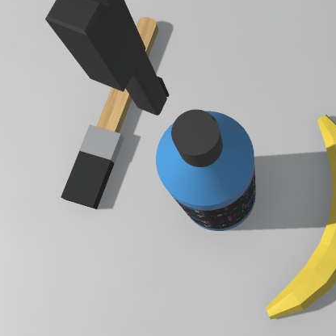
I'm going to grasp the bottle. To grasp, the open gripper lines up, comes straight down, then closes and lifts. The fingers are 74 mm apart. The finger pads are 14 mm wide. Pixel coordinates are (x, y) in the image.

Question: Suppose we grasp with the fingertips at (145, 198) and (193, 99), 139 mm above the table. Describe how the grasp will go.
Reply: It slips out of the fingers as they lift.
